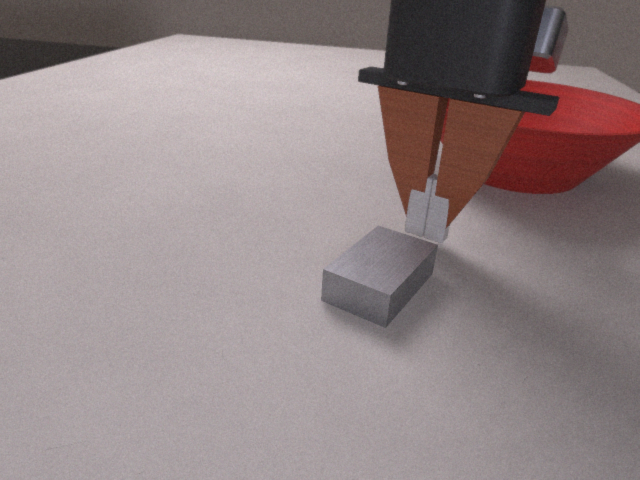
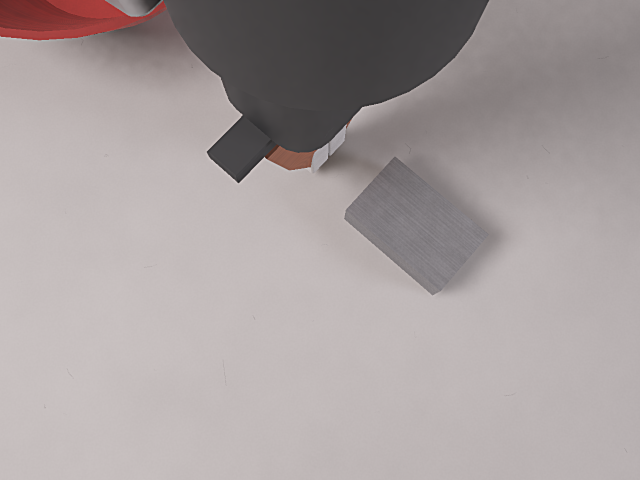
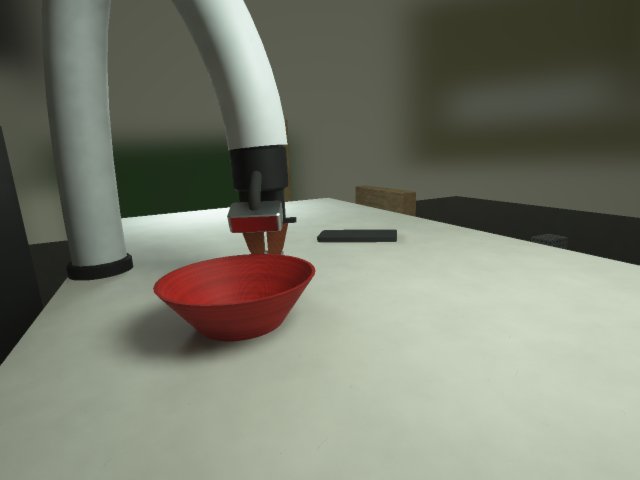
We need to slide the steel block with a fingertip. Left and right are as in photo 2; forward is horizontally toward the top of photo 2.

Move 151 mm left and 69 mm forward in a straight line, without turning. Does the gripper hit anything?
Yes
